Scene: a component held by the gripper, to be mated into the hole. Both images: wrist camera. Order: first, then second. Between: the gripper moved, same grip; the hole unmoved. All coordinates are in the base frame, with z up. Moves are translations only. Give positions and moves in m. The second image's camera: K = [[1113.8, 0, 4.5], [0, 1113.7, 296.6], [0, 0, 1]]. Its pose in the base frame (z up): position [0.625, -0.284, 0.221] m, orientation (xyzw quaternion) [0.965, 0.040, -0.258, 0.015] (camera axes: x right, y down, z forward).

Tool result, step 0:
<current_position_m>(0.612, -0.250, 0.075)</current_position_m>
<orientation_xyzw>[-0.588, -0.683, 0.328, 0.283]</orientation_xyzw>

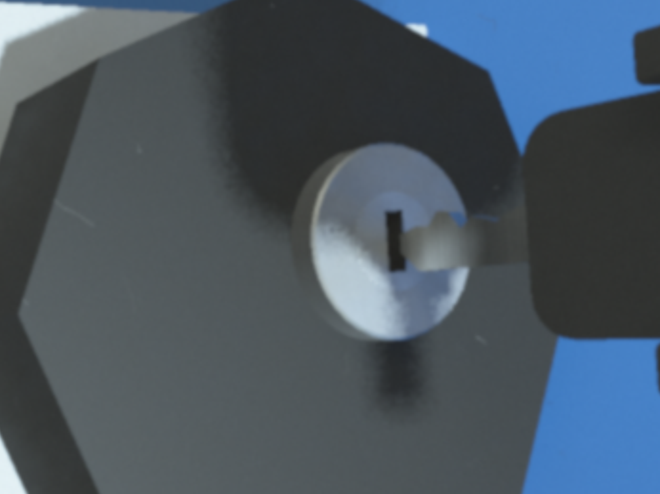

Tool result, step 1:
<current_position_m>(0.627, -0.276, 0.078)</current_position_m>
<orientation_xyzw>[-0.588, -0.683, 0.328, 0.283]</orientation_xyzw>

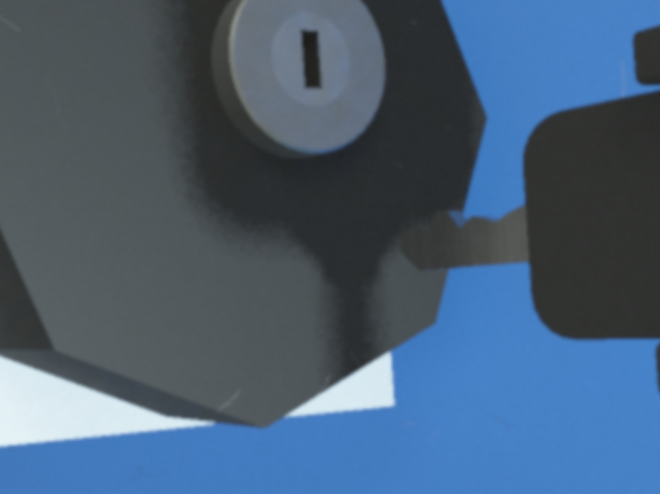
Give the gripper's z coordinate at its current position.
0.078 m
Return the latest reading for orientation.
[-0.588, -0.683, 0.328, 0.283]
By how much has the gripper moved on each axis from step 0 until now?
(0.015, -0.026, 0.003)
